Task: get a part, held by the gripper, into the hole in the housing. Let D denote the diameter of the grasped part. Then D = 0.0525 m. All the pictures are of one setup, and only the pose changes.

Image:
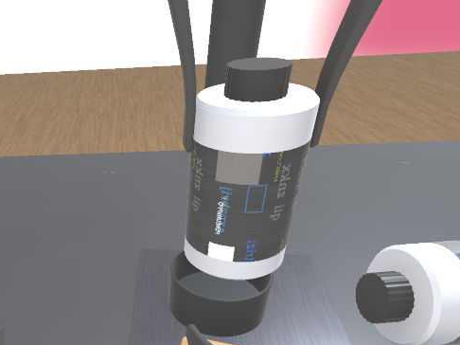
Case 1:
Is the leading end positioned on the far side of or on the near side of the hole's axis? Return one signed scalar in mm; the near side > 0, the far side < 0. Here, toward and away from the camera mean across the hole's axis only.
-3

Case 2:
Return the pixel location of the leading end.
(231, 253)

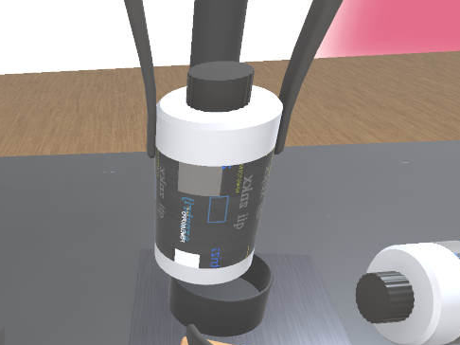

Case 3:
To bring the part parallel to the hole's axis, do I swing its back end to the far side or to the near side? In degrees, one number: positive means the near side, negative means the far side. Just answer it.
-4.9

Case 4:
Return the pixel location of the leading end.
(202, 255)

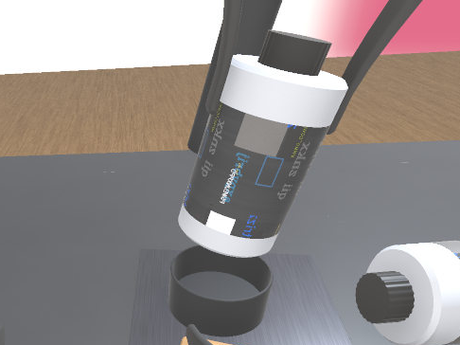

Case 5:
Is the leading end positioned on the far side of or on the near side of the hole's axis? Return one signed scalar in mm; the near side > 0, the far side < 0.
-7

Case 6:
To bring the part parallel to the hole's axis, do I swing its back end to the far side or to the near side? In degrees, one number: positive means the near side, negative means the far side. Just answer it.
3.9

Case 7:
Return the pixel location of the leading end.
(223, 232)

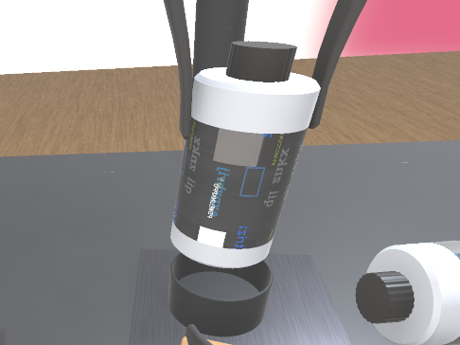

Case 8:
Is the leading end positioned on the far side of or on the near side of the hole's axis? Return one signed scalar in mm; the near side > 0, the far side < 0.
0

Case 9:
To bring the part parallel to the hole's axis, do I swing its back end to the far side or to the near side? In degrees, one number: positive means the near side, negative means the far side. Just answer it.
3.0

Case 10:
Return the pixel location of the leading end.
(217, 244)
